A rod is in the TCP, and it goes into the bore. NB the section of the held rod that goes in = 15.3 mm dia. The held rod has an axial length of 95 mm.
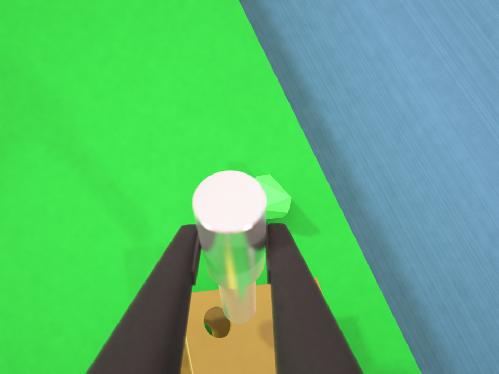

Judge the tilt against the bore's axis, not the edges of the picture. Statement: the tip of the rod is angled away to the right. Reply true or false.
true
